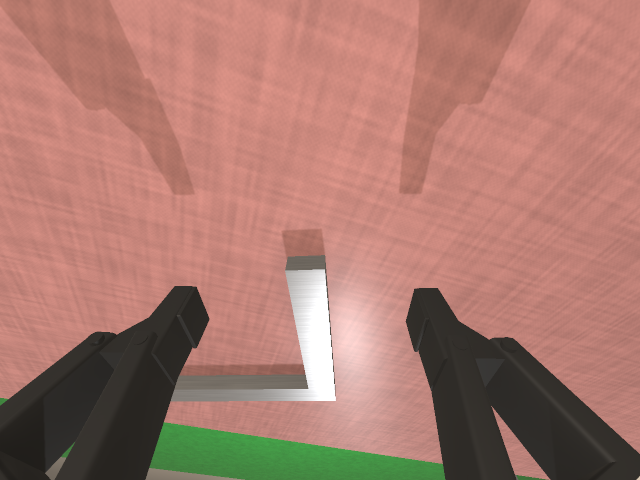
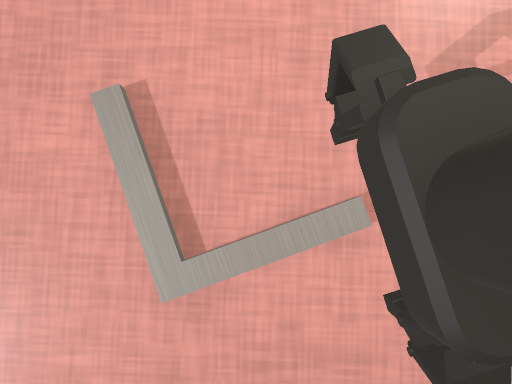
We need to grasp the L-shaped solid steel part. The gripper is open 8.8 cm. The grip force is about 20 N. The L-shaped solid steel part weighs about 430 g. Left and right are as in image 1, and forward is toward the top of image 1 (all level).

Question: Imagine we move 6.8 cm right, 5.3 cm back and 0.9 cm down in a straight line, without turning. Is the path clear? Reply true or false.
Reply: true
